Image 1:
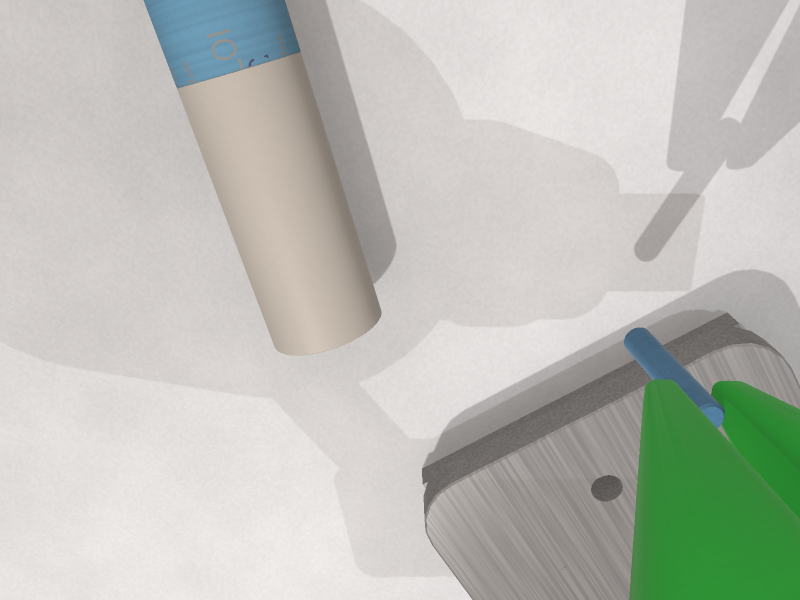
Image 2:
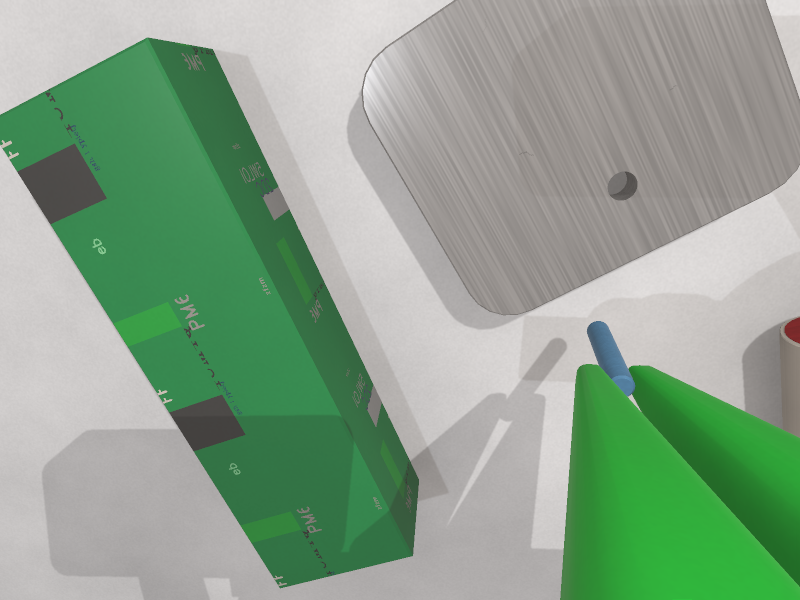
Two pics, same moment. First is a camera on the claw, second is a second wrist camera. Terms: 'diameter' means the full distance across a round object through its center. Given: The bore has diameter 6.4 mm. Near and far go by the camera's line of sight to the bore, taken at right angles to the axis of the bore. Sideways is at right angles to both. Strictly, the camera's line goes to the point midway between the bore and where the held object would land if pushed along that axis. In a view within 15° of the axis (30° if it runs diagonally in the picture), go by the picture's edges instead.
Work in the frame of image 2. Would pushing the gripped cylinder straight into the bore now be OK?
Not yet. Swing the gripped cylinder's rear end 4.7 degrees right, pivoting on its tip. Shift the gripped cylinder 1.5 mm right and 34.2 mm up in the image. Then guide it straight in.
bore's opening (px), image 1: (606, 488)
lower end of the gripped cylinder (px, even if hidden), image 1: (636, 339)
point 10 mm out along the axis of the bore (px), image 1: (621, 521)
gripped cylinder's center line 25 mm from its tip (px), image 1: (701, 409)
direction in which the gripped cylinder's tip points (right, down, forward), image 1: [-0.09, -0.36, 0.93]
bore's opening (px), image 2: (622, 186)
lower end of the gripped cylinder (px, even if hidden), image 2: (597, 330)
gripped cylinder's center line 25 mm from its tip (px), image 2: (618, 381)
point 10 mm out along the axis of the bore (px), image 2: (637, 194)
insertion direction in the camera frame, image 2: [0.09, -0.36, 0.93]
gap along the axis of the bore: 2.0 mm
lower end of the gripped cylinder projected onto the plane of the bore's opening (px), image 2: (595, 326)
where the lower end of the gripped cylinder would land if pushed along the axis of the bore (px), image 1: (633, 334)
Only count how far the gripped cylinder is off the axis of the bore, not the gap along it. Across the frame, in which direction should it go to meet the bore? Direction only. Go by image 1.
left
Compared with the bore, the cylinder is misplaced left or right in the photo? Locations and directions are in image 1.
Right
